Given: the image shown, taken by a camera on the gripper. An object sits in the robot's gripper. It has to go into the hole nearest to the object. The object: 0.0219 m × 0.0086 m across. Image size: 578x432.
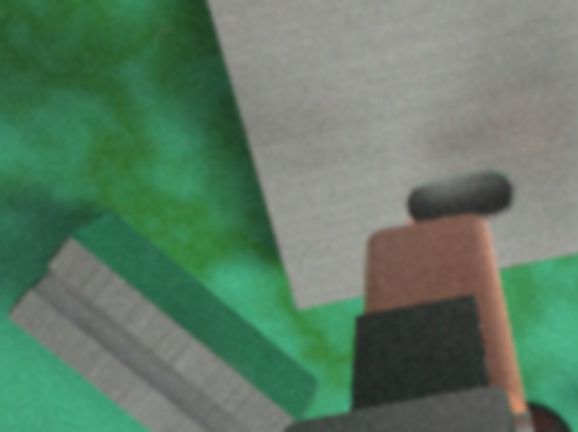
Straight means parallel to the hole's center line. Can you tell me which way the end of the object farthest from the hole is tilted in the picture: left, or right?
Right

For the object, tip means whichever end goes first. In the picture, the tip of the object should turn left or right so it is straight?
right

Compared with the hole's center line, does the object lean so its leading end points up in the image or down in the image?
up

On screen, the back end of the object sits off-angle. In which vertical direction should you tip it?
Up

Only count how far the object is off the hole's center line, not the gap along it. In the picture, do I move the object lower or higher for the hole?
Move it lower in the picture.

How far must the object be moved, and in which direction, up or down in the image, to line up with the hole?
3.1 mm down
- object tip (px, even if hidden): (427, 242)
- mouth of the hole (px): (458, 200)
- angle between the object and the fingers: 0 degrees
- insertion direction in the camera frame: [0.10, -0.32, 0.94]
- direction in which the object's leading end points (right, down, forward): [-0.04, -0.45, 0.89]
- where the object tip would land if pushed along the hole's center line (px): (449, 185)
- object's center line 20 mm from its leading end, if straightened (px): (413, 277)
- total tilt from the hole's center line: 11 degrees
